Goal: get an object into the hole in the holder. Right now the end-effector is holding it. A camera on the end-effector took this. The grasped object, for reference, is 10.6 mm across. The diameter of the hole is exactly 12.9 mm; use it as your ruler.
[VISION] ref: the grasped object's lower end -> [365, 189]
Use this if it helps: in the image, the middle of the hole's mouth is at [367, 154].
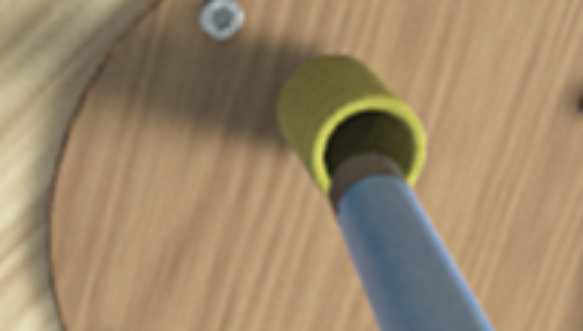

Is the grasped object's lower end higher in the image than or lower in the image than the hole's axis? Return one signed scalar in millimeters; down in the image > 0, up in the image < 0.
2.6

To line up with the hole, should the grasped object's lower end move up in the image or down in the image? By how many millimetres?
up, 2.6 mm

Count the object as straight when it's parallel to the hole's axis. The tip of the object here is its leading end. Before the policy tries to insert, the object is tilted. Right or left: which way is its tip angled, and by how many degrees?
Right, 7 degrees

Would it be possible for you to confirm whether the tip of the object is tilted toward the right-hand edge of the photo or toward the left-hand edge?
It is tilted toward the right-hand edge.

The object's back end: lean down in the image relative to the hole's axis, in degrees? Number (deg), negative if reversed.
-4

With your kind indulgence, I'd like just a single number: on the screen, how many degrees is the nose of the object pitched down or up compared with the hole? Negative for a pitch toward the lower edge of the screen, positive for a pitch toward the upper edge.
-4°

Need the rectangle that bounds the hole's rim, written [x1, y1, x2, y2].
[323, 109, 412, 198]

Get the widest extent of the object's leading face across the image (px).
64 px

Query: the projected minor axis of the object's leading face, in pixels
59 px

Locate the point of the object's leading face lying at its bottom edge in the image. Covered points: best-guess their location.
[363, 220]

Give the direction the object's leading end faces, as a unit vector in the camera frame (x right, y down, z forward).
[0.04, -0.40, 0.91]

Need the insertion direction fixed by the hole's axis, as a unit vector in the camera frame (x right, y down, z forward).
[-0.07, -0.47, 0.88]

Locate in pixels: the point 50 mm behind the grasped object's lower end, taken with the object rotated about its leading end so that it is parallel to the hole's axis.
[467, 326]

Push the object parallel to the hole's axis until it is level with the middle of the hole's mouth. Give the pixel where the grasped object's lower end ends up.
[352, 172]
